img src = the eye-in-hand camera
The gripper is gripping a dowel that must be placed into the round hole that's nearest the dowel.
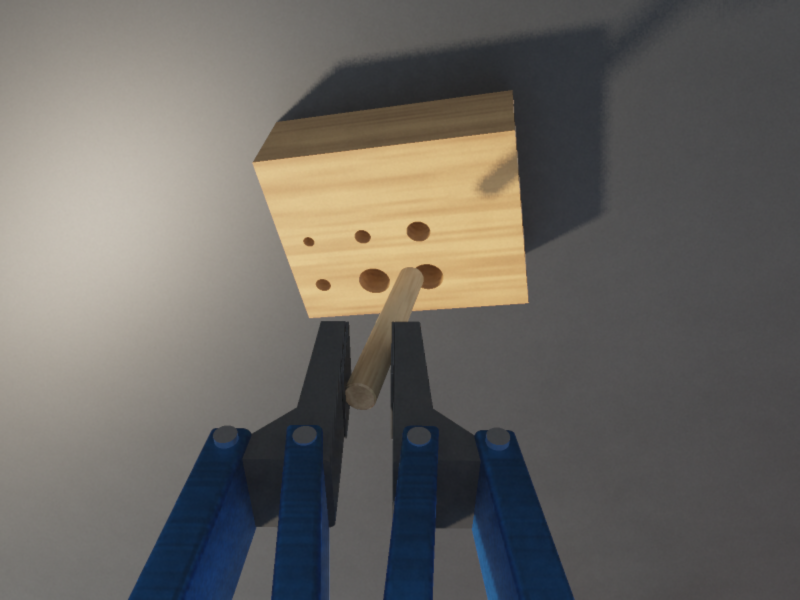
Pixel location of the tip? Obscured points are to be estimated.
(411, 277)
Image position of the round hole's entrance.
(418, 231)
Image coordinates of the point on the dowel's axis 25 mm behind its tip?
(392, 320)
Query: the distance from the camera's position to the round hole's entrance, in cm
21.7 cm
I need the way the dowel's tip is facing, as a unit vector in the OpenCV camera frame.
[0.22, -0.50, 0.84]
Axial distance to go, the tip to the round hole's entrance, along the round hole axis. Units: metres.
0.0250 m
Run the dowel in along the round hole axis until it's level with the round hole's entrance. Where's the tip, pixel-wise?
(418, 231)
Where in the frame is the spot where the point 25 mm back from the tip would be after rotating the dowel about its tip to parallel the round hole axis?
(402, 333)
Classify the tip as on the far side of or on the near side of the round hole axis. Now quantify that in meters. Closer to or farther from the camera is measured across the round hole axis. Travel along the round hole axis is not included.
0.0000 m
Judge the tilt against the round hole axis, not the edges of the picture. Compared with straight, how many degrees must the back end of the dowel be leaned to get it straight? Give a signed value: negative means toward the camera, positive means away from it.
+8.8°
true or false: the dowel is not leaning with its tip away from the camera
false
